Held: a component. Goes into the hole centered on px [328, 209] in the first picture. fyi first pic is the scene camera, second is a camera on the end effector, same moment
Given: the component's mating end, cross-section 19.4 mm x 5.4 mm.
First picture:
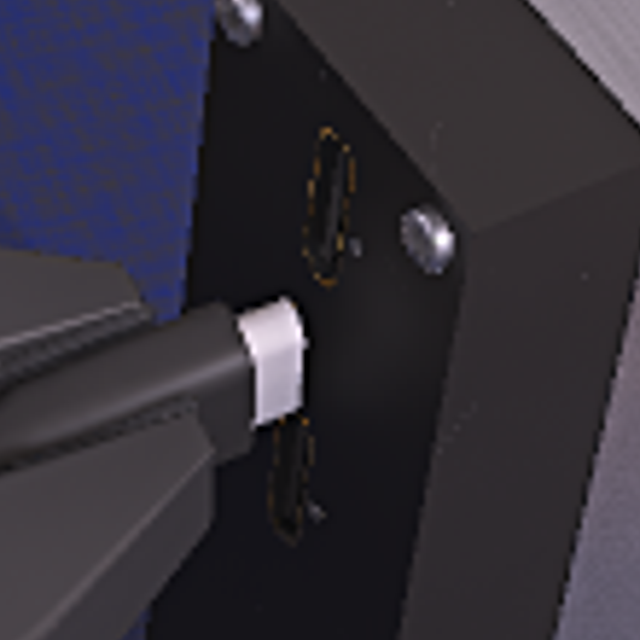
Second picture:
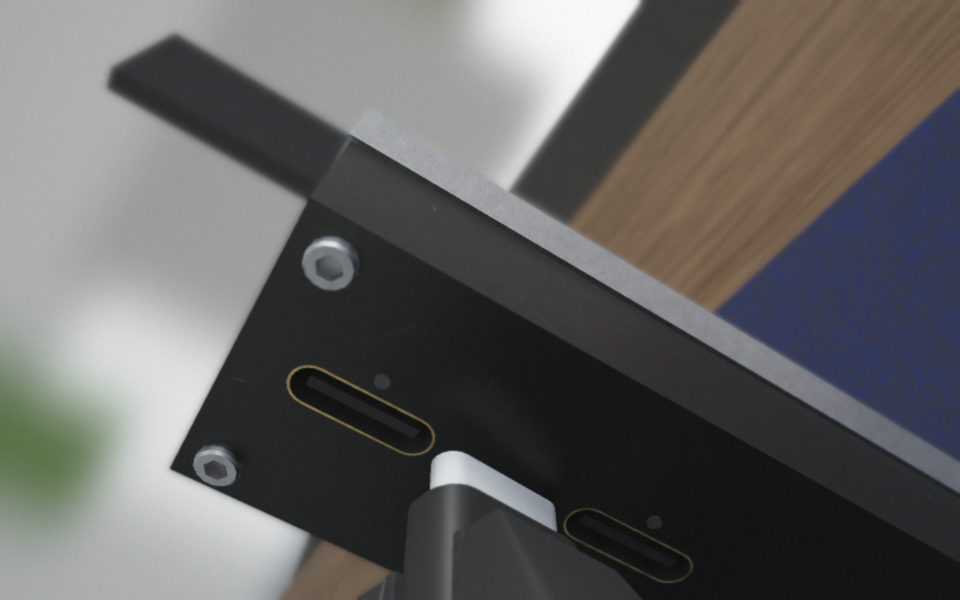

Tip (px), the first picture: (292, 354)
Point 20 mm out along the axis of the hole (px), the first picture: (155, 280)
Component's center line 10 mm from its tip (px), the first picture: (202, 389)
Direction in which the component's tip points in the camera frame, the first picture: [0.93, -0.37, 0.00]
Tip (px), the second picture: (495, 486)
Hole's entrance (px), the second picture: (362, 411)
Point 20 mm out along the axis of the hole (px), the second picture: (322, 532)
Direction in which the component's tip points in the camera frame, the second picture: [-0.01, -0.64, 0.77]
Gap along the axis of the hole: 2.8 mm
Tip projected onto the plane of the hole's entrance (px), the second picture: (495, 471)
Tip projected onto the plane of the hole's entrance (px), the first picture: (315, 344)
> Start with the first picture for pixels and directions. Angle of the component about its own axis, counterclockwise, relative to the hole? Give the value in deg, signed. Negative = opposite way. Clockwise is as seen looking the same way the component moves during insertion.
-12
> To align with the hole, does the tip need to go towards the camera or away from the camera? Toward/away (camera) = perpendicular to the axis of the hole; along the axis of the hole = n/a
Towards
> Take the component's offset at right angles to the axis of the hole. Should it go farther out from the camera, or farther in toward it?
Farther in toward the camera, 14.7 mm.
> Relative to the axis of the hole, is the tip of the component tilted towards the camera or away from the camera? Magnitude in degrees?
Towards, 12°
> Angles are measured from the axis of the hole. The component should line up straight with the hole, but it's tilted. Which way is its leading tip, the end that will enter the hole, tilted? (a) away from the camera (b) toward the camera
b
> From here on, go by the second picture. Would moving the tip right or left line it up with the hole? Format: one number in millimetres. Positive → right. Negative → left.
-18.2
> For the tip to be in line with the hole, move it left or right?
Left
